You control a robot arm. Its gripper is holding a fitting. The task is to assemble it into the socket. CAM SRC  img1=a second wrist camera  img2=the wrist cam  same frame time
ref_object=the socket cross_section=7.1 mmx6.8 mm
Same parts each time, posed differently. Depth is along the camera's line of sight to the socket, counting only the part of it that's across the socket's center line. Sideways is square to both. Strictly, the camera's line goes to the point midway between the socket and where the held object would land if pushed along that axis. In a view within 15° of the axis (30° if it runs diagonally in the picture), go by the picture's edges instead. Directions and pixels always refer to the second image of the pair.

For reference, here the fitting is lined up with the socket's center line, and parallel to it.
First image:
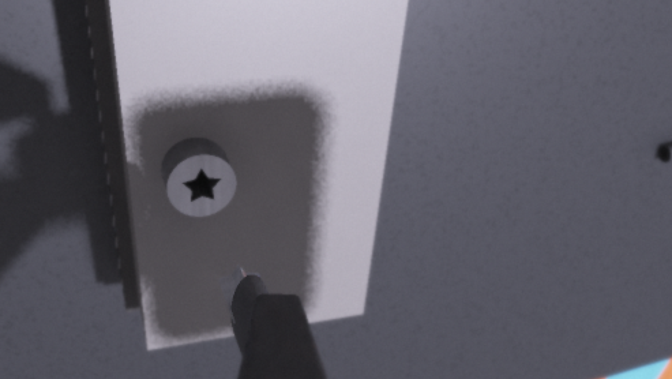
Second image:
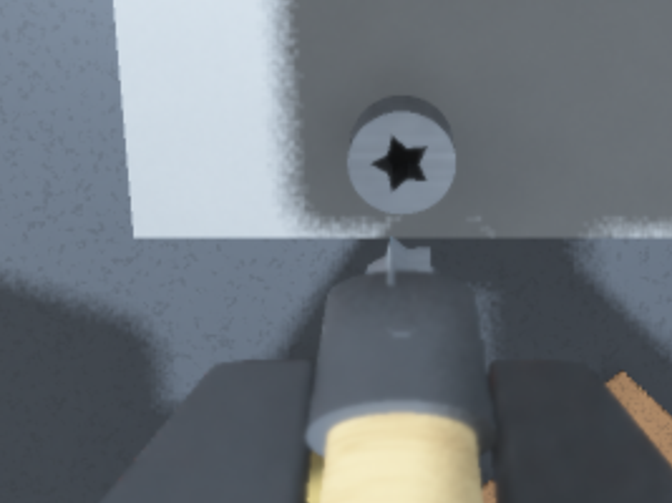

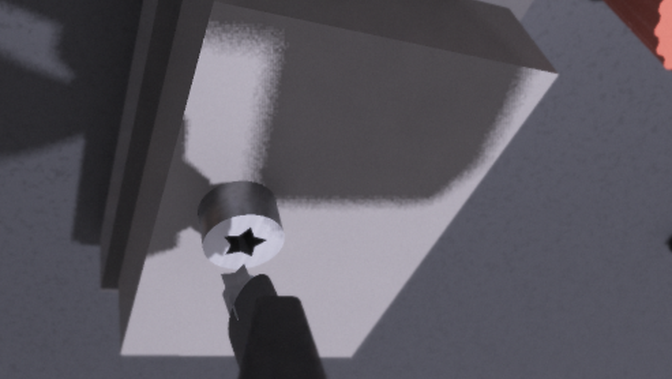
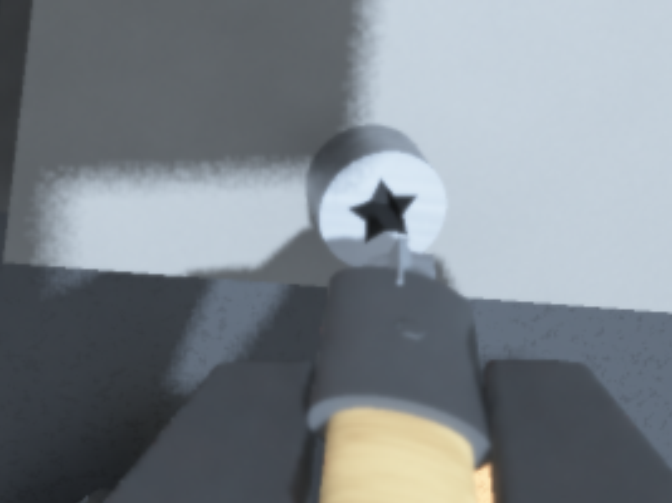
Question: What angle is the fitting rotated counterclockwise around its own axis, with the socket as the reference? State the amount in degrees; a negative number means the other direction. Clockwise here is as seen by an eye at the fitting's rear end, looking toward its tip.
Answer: -2.8

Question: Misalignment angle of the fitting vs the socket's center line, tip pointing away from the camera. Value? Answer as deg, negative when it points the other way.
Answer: 11.2

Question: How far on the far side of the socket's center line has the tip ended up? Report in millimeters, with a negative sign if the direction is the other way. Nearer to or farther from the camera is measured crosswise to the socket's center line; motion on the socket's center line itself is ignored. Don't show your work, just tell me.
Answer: 1.6
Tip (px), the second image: (401, 264)

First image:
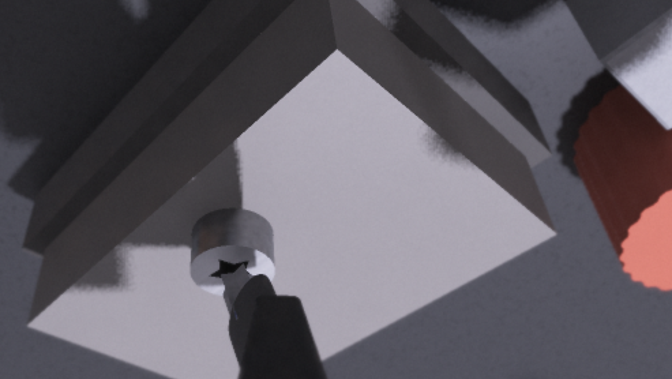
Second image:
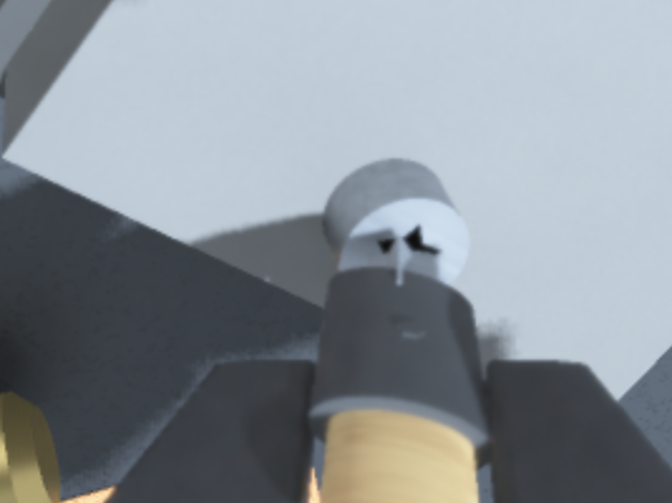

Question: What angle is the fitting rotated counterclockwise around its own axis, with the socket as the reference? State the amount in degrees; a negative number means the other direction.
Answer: 24.4

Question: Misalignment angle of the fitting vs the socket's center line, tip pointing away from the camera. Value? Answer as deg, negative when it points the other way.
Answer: 18.3

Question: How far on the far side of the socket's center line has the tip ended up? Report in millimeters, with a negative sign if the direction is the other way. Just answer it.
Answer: -1.2
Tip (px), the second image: (401, 264)
